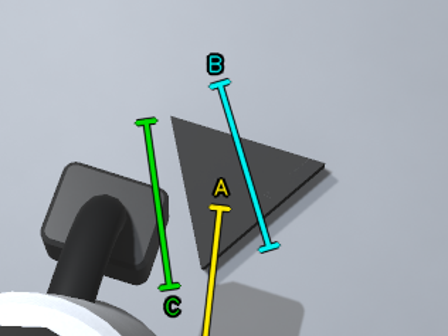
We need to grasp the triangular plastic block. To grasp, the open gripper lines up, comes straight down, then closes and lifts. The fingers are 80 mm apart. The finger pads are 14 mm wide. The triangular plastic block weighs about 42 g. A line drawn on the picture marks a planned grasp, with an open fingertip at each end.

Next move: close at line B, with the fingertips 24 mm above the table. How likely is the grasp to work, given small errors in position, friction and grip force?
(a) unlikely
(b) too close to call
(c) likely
a
